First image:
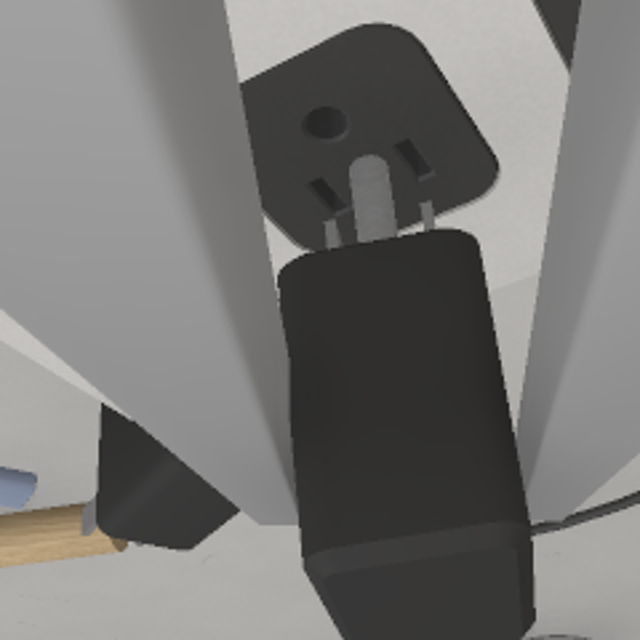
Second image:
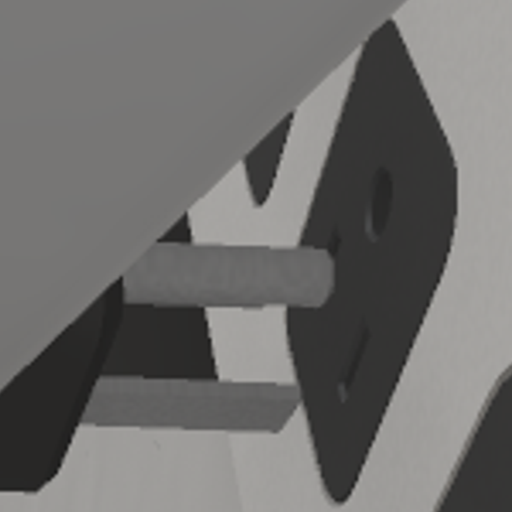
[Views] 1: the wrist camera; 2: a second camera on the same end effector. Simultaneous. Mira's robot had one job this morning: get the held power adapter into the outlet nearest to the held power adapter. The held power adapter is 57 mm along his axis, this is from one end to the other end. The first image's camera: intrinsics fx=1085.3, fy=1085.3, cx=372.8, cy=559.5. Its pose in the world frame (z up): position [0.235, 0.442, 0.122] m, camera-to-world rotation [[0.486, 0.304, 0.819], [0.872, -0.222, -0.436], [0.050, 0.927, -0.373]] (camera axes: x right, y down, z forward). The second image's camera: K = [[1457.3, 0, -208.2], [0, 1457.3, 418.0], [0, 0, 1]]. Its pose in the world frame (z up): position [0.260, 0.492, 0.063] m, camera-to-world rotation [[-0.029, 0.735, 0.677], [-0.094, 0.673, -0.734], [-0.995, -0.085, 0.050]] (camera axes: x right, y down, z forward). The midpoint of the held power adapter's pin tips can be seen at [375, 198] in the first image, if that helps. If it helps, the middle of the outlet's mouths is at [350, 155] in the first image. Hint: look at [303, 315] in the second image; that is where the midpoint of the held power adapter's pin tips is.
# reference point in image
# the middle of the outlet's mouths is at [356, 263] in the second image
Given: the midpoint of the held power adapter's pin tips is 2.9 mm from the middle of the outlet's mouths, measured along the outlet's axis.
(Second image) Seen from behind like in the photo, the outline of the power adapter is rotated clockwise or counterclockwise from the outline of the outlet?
clockwise
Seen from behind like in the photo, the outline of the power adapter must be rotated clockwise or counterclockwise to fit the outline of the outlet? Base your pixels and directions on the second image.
counterclockwise
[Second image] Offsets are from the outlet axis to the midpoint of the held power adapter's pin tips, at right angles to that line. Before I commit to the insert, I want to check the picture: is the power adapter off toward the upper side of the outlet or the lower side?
It's off toward the lower side in the picture.
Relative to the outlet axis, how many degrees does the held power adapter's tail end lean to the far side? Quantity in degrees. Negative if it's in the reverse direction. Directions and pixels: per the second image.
-3
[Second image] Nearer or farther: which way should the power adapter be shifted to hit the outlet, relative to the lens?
Nearer
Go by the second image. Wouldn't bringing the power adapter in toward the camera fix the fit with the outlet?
Yes
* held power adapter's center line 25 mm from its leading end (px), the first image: [397, 361]
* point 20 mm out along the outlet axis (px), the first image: [357, 287]
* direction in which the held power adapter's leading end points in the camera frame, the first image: [-0.11, -0.91, 0.40]
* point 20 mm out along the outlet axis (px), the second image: [112, 244]
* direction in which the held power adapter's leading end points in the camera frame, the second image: [1.00, 0.04, -0.01]
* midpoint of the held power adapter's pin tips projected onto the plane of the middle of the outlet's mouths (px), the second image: [337, 317]
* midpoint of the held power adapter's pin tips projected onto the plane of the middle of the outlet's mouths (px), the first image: [373, 180]
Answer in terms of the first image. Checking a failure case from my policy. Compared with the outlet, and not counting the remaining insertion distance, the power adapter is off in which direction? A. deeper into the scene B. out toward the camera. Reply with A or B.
A
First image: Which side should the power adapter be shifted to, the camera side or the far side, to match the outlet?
The camera side, 5 mm.
